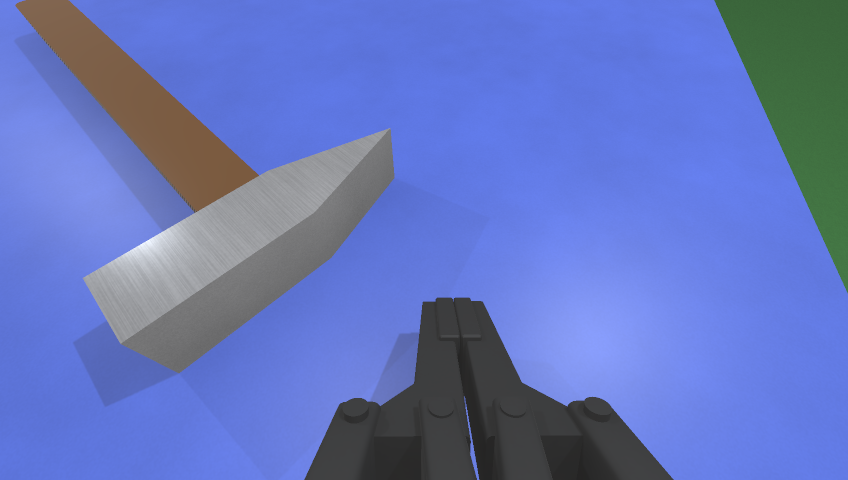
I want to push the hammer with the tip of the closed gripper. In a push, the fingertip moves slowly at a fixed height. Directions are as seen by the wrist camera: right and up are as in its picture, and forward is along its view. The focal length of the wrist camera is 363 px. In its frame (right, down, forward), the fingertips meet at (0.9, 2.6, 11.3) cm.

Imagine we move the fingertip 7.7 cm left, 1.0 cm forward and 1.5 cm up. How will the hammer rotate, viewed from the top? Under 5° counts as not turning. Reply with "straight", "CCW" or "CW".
CW
